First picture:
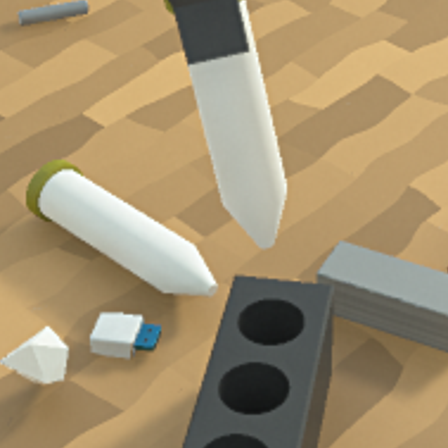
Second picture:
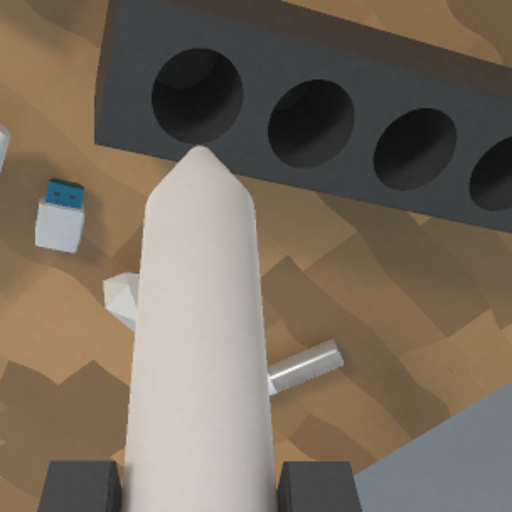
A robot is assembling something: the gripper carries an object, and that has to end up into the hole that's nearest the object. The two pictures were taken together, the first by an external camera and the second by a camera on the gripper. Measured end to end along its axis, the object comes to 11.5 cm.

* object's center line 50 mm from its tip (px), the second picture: (199, 300)
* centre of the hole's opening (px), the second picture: (197, 98)
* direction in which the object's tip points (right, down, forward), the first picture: [0.15, 0.88, 0.44]
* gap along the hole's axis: 37.6 mm
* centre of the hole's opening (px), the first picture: (271, 321)
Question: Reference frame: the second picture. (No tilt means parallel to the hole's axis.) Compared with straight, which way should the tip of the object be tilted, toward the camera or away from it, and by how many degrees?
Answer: Away from the camera, 8.3°
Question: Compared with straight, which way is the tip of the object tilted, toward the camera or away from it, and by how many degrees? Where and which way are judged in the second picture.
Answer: Toward the camera, 8.3°
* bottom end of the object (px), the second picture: (200, 157)
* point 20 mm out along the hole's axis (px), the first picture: (271, 284)
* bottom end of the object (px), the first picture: (266, 243)
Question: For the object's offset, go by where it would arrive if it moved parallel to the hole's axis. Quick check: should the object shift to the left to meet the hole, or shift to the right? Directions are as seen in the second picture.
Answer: It should shift to the right.
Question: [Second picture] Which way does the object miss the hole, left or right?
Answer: left
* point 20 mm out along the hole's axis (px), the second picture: (206, 123)
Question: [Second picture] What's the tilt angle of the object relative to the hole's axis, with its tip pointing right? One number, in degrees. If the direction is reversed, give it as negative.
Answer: 9.8
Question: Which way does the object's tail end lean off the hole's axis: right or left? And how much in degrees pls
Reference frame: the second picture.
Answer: left, 9.8 deg
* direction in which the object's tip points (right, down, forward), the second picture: [0.01, -0.80, 0.60]
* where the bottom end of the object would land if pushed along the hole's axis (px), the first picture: (266, 315)
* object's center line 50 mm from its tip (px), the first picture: (240, 135)
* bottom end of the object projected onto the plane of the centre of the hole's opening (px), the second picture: (184, 104)
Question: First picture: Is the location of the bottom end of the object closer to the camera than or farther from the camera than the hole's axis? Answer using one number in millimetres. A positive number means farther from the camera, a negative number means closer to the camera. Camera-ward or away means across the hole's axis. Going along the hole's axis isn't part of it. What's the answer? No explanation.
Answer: 3.7
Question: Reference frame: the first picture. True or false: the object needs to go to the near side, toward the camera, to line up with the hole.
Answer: True
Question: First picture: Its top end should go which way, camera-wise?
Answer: Toward the camera.
